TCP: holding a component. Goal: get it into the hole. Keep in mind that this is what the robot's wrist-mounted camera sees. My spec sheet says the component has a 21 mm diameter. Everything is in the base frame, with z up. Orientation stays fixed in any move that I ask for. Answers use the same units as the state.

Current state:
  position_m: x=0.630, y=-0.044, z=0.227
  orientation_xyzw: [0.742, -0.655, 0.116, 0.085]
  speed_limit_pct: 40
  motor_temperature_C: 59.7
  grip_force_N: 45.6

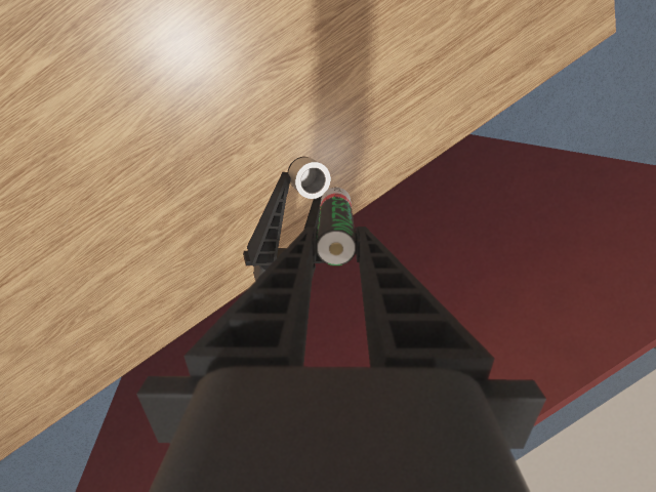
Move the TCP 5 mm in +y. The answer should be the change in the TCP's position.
x=0.000, y=0.005, z=0.000
